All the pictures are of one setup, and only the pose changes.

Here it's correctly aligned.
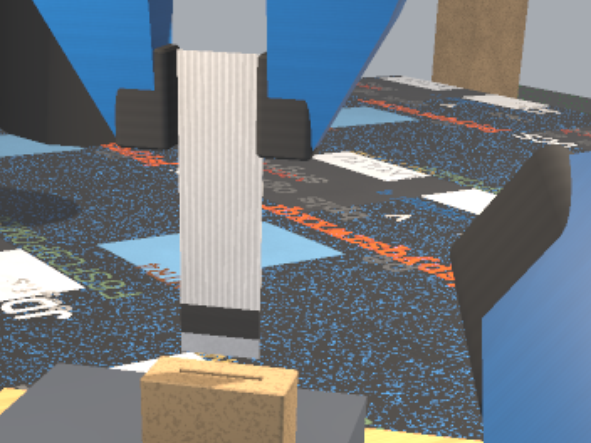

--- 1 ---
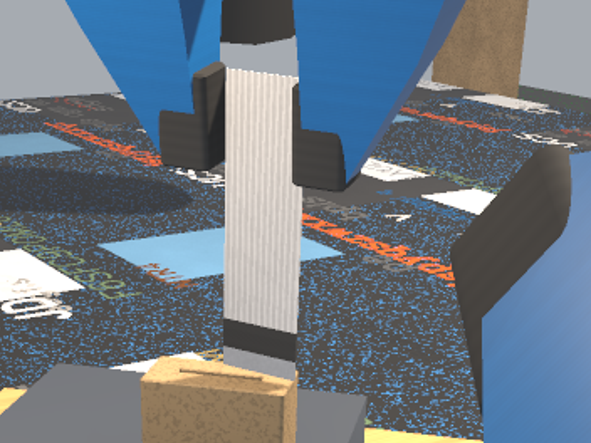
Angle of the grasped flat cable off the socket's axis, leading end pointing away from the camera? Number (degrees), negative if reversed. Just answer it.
3

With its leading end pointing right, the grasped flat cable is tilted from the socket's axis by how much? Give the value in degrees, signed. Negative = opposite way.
0

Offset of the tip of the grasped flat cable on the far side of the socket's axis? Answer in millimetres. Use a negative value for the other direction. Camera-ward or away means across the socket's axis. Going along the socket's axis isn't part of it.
-2

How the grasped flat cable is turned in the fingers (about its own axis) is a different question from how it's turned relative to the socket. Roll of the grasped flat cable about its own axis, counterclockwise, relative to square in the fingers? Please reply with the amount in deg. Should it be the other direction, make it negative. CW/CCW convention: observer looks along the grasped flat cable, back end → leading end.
-4

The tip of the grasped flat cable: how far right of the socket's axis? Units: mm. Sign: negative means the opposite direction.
8

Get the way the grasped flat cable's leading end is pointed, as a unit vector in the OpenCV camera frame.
[-0.04, 0.87, 0.50]

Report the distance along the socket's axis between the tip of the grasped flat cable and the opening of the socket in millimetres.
1 mm

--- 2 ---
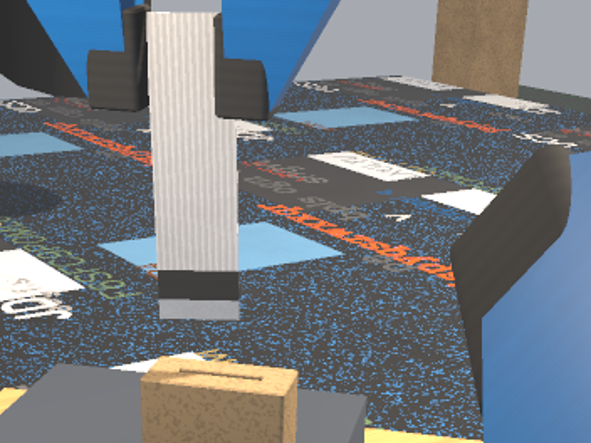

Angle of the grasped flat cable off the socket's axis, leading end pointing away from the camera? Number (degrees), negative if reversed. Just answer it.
0

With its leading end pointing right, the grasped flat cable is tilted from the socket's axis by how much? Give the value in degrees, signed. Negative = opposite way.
1

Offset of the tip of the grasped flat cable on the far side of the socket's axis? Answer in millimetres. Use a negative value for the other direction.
4

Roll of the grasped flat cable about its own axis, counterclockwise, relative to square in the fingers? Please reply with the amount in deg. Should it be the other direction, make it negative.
11

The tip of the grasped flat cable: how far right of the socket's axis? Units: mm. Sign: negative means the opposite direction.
-4

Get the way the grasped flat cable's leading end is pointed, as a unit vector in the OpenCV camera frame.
[-0.01, 0.89, 0.46]

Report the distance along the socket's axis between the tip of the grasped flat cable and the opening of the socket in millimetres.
10 mm

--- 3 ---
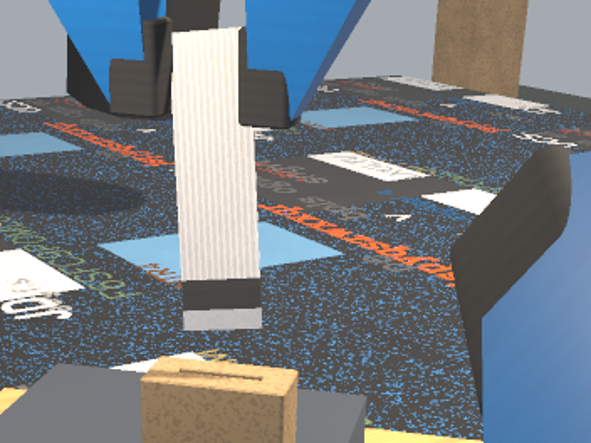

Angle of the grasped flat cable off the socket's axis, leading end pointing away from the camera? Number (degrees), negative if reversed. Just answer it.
-17

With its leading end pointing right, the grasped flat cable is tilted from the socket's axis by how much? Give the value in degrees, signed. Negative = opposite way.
3

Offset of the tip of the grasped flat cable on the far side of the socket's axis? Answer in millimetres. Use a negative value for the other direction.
2

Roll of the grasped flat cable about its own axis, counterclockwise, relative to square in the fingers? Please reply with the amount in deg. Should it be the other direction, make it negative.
5

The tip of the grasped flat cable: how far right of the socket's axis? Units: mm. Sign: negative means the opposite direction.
1

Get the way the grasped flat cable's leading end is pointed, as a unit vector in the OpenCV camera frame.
[0.04, 0.98, 0.18]

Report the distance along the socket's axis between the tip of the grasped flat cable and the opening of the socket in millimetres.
9 mm

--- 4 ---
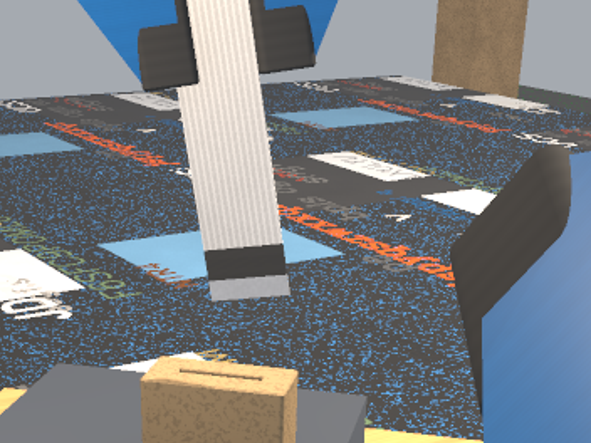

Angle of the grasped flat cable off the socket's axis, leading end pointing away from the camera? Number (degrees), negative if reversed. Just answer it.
-6

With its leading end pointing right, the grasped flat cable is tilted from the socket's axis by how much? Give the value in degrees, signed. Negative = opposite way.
9

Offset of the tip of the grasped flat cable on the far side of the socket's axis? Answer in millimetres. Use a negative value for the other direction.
-1

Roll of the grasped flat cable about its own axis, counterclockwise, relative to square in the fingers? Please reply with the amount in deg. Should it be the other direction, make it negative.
-23

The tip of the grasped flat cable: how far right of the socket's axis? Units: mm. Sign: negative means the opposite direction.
6

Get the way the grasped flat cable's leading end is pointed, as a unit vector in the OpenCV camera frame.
[0.14, 0.92, 0.37]

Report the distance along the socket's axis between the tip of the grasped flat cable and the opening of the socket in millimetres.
16 mm

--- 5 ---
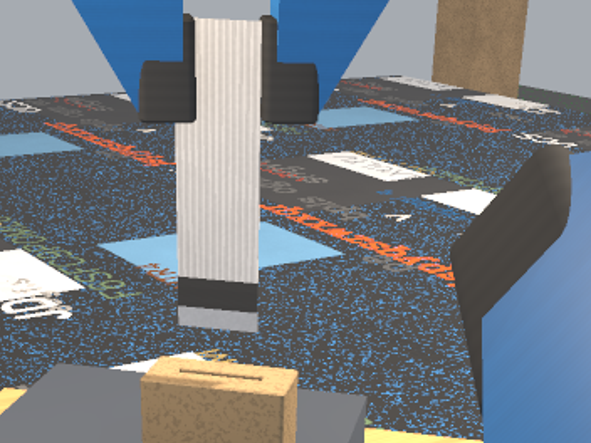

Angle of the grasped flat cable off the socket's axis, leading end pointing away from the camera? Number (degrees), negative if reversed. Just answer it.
0

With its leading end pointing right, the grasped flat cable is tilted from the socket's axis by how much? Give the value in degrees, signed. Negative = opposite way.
0

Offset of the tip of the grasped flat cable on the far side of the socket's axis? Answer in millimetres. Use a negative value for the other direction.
0

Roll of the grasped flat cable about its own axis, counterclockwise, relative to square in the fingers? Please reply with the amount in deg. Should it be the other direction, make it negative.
-20

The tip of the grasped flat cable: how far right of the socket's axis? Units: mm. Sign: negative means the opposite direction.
0

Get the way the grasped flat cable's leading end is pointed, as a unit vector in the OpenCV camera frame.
[-0.03, 0.89, 0.46]

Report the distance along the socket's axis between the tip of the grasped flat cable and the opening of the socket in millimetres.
10 mm

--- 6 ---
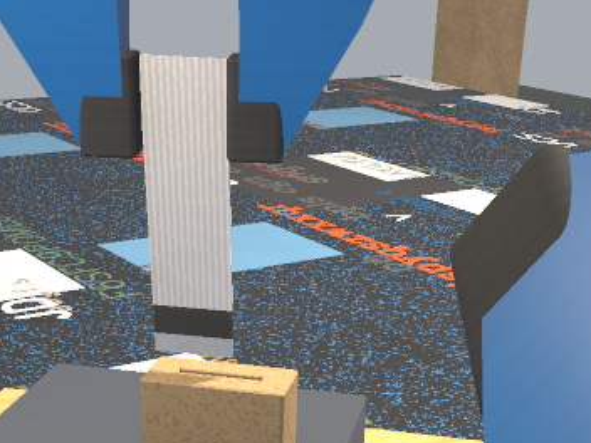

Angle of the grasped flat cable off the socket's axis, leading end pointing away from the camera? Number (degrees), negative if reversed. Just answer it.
5

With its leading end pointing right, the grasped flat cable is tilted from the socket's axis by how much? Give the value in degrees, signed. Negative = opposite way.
2

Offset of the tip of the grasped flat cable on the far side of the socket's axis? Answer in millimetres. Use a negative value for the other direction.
1

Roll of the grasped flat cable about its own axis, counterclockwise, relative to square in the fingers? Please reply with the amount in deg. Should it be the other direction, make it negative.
-10

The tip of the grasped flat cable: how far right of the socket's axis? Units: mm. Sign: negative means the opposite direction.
-5

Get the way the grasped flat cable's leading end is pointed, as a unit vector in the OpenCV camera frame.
[-0.01, 0.84, 0.54]

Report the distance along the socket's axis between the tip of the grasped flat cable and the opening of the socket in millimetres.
4 mm

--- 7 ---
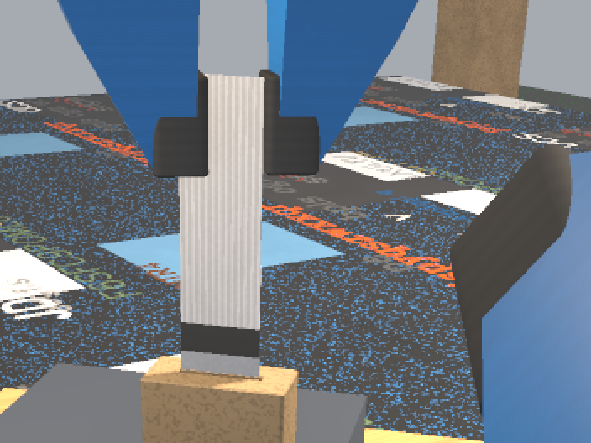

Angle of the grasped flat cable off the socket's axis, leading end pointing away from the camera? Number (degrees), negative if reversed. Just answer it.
0

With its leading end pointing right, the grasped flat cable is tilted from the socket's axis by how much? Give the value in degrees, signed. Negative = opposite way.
0

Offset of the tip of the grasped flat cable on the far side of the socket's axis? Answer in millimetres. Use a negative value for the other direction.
0

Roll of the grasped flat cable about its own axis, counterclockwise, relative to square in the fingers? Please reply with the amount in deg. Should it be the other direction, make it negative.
-25

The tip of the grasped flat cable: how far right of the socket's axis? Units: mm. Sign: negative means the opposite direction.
0

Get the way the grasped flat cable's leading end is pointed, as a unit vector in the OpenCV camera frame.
[-0.03, 0.89, 0.46]

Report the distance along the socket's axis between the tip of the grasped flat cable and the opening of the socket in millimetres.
0 mm
